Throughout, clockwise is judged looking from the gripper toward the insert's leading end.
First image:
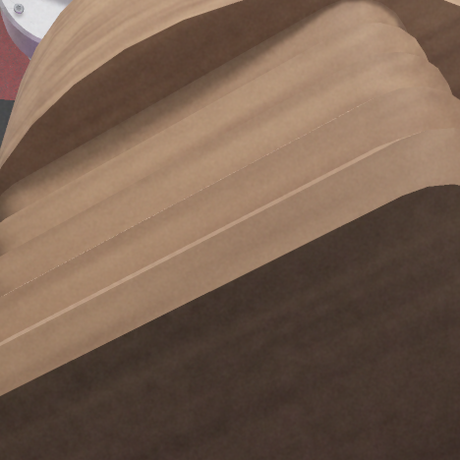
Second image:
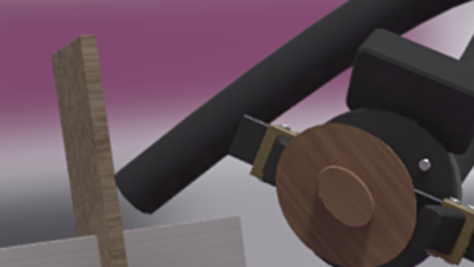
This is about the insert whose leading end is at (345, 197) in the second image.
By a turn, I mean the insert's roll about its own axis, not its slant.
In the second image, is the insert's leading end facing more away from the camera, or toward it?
Toward

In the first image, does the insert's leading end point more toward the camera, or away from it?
Away

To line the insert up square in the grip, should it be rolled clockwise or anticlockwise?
Clockwise
